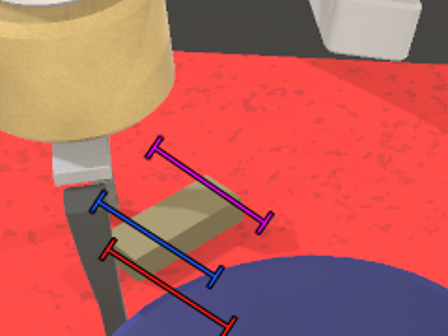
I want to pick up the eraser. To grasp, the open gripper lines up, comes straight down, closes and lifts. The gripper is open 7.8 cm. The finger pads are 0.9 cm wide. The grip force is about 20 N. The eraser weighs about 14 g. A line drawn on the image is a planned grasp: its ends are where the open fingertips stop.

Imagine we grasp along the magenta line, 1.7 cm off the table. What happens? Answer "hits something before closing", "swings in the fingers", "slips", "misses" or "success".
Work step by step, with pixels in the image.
Open fingertips: [154, 147] and [264, 222]
Way in: clear.
Between the pads: nothing. They close 0.4 cm short of it.
Answer: misses
